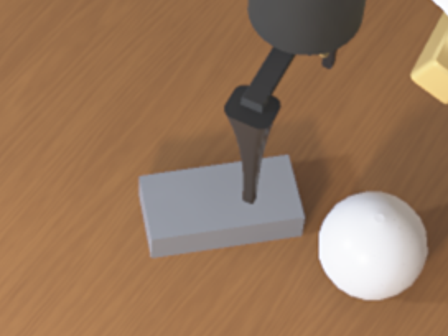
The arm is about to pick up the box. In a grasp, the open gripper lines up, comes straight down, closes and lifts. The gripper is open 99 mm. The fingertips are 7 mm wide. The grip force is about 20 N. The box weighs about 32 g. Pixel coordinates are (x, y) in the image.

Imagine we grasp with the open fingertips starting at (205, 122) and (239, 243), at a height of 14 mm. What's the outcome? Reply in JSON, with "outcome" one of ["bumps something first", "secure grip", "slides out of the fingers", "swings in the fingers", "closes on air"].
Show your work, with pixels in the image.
Way in: clear.
The fingers overlap it by 10 mm from their tips.
Width at the pads: 49 mm
Once gripped, the pads press on it head-on.
Weight: about 32 g
Center of mass: (220, 206), 5 mm horizontally from the middle of where it's gripped
The pads can hold that.
Answer: {"outcome": "secure grip"}
